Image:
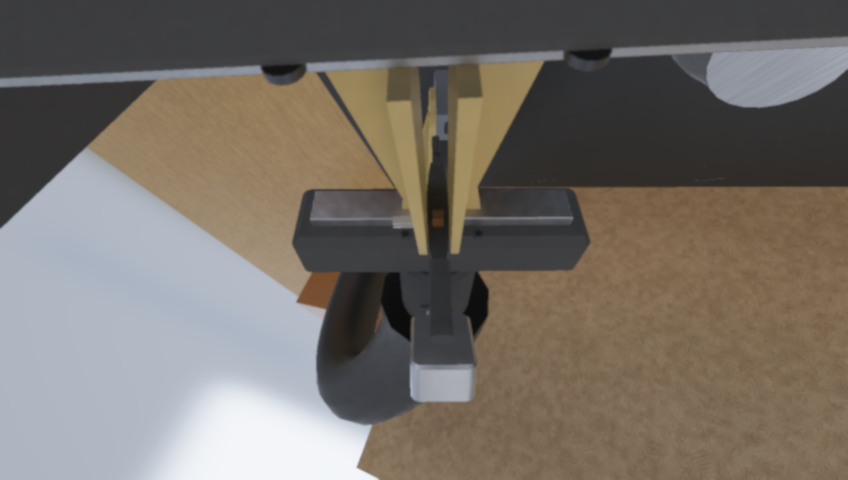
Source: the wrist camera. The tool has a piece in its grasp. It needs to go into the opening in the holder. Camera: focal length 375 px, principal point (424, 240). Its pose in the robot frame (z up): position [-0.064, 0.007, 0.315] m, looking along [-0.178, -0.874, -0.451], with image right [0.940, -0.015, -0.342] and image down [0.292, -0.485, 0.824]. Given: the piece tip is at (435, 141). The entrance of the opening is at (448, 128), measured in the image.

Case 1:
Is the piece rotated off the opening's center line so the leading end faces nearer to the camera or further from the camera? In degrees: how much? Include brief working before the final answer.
Leading end at (435, 141)
50 mm back along its center line: (440, 296)
If it were straight, that would be at (440, 293)
The difference has a component of 3.2 px further from the camera
At about 1.57 px/mm, that's 3.2 / 1.57 = 2.0 mm
Its rear end leans asin(2.0 / 50) = 2° that way, so its leading end points nearer to the camera
So: 2° nearer

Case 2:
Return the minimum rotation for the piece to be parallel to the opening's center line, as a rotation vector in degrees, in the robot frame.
[-2, 0, 1]

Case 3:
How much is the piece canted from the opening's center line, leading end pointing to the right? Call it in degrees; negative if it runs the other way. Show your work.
Leading end at (435, 141)
50 mm back along its center line: (440, 296)
If it were straight, that would be at (440, 293)
The difference has a component of 0.7 px to the left
At about 4.12 px/mm, that's 0.7 / 4.12 = 0.2 mm
Its rear end leans asin(0.2 / 50) = 0° that way
So: 0

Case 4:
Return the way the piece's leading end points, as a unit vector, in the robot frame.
[-0.35, 0.02, -0.94]

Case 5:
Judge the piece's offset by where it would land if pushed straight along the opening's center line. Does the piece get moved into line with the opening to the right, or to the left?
right

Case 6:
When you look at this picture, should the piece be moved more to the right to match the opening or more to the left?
right

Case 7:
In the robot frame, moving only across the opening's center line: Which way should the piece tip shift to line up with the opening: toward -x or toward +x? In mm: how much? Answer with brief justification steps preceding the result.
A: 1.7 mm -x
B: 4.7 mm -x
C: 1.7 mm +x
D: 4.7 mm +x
Move to the right ≈ 4.4 mm, along [0.93, 0.06, -0.35]
Move further from the camera ≈ 9.3 mm, along [0.07, -1.00, 0.00]
x: 4.4 × 0.93 + 9.3 × 0.07 = 4.7 mm
So: D

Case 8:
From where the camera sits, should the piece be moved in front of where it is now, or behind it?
behind

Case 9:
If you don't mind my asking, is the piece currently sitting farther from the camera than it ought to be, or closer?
closer

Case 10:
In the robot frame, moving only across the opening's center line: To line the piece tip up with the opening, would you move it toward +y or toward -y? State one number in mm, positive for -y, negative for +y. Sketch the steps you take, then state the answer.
Move to the right ≈ 4.4 mm, along [0.93, 0.06, -0.35]
Move further from the camera ≈ 9.3 mm, along [0.07, -1.00, 0.00]
y: 4.4 × 0.06 + 9.3 × -1.0 = -9.0 mm
So: 9.0

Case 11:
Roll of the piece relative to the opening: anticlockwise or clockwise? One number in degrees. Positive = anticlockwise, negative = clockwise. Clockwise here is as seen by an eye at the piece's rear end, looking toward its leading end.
3
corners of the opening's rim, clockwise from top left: (444, 121), (453, 121), (452, 134), (443, 134)
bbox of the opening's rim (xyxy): [443, 121, 453, 134]
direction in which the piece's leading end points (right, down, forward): [-0.01, -0.88, 0.47]
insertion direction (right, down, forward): [-0.01, -0.86, 0.51]
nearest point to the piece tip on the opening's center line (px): (450, 161)
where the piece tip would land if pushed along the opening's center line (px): (434, 107)
